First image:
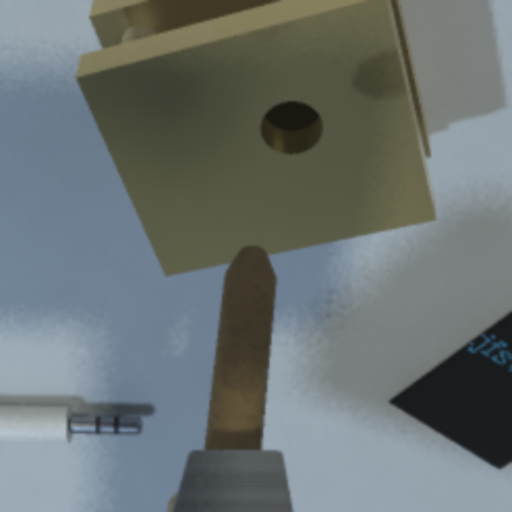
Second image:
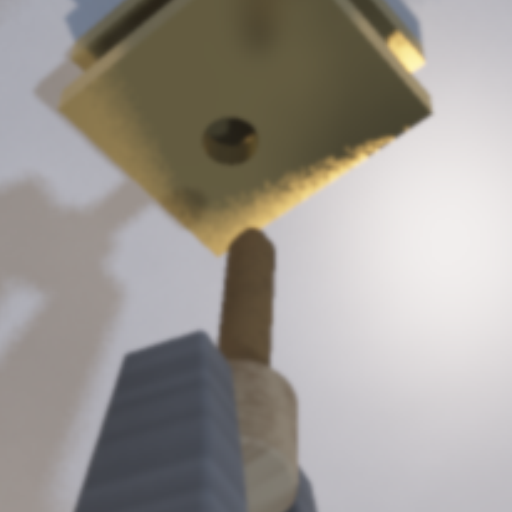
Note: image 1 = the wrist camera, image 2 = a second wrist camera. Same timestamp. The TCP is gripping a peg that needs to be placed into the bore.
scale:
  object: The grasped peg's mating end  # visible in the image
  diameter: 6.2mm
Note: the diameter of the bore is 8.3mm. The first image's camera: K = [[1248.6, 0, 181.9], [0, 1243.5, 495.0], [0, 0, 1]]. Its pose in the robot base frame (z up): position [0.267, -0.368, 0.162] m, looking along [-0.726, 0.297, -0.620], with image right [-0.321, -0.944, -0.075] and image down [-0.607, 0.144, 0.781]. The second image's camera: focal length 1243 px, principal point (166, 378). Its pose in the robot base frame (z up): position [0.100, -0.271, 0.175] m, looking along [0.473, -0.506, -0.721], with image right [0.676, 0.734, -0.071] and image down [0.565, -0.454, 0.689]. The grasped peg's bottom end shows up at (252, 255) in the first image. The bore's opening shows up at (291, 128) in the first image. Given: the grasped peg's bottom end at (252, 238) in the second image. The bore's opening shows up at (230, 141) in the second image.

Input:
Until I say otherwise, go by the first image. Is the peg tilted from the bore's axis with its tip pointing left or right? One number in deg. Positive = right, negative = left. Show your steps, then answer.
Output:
Tip at (252, 255)
20 mm back along its center line: (239, 389)
If it were straight, that would be at (245, 374)
The difference has a component of 6.1 px left
At about 9.03 px/mm, that's 6.1 / 9.03 = 0.7 mm
Its tail end leans asin(0.7 / 20) = 2° that way, so its tip points right
Final answer: 2

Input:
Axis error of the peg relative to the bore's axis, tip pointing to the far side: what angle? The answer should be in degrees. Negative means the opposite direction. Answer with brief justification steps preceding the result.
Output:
If it were straight, the peg would be seen about 41° from end-on
It's seen about 48° from end-on
Its tail end leans 48 - 41 = 7° to the far side, so its tip points to the near side
Final answer: -7

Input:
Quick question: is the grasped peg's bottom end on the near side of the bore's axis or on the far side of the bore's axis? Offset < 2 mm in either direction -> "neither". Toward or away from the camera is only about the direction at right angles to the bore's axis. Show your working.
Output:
The first image: tip at (252, 255), bore at (291, 128)
The second image: tip at (252, 238), bore at (230, 141)
Let g be the gap along the axis, d the offset away from the first image's camera, and s the offset to the right in the first image
s ≈ -4.1 mm
In the first image it looks 14.7 mm out along the axis: 0.57 g + 0.82 d + 0.02 s = 14.7
In the second image it looks 12.3 mm out along the axis: 0.54 g - 0.76 d + 0.37 s = 12.3
Solving: g = 25.8 mm, d = 0.1 mm
Final answer: neither

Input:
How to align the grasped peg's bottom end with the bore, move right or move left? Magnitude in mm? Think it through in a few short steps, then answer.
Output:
Tip at (252, 255), bore at (291, 128)
Gap along the axis ≈ 25.6 mm
Pushed straight in, it lands at (260, 127)
Its miss has a component of 31.0 px left
Scale that way ≈ 7.56 px/mm
Offset = 31.0 / 7.56 = 4.1 mm
Final answer: Right, 4.1 mm
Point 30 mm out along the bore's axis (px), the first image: (286, 280)
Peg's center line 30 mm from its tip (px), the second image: (242, 373)
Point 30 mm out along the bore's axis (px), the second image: (222, 269)
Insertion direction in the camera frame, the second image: [0.07, -0.69, 0.72]
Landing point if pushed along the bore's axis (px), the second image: (256, 131)
